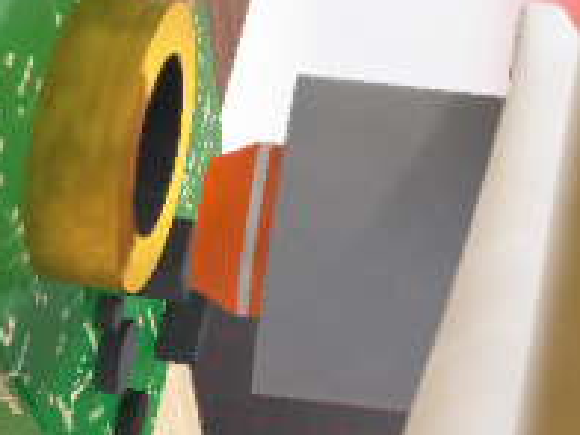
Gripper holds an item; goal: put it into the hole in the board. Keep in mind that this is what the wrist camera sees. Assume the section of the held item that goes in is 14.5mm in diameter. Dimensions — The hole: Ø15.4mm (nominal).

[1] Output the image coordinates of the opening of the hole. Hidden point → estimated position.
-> (160, 144)
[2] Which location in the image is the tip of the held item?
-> (201, 221)
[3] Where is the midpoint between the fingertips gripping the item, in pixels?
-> (510, 217)
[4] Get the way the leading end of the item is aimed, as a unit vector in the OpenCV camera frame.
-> [-0.98, -0.14, -0.11]
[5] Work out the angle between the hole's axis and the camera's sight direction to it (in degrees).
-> 78°
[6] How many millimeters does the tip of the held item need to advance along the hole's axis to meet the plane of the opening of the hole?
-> 5 mm
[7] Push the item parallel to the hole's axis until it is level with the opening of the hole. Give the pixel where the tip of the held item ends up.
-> (147, 213)
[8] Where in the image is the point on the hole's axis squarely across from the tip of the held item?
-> (214, 152)
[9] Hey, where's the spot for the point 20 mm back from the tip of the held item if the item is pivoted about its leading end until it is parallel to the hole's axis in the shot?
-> (436, 252)
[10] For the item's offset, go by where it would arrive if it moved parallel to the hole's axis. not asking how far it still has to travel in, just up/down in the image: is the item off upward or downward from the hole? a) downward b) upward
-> a
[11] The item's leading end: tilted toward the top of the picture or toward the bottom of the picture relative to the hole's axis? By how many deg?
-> Down, 1°
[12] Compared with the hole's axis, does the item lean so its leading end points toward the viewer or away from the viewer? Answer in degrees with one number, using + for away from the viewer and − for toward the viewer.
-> -5
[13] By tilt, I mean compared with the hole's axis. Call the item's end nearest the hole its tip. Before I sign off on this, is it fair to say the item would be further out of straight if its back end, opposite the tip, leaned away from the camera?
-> Yes
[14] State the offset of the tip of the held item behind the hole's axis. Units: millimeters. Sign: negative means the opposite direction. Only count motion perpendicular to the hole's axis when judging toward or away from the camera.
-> 0
